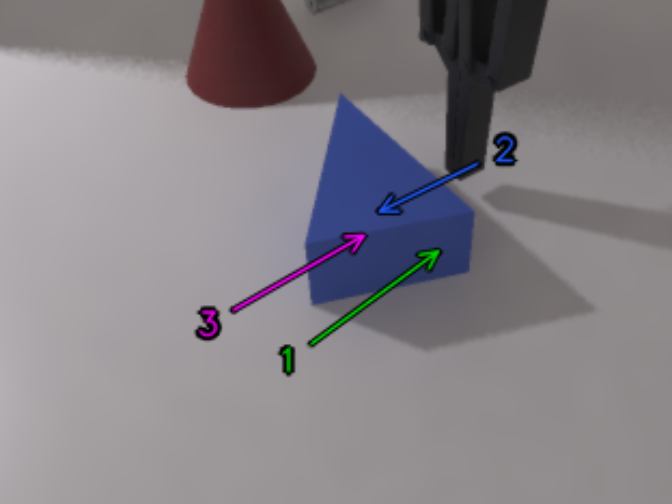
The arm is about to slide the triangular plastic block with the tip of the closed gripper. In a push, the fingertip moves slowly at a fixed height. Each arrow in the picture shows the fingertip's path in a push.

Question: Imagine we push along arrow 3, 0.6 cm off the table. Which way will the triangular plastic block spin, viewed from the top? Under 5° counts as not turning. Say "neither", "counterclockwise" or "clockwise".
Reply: counterclockwise
